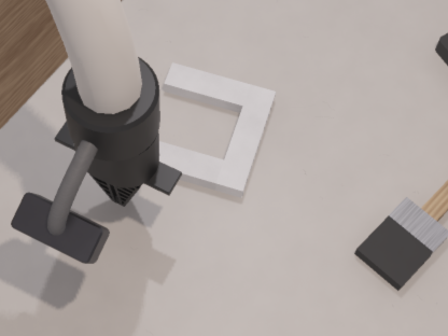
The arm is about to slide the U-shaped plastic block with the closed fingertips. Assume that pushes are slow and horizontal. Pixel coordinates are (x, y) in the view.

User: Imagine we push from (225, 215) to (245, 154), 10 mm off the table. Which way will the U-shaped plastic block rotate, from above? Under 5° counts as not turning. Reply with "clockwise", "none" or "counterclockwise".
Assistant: counterclockwise
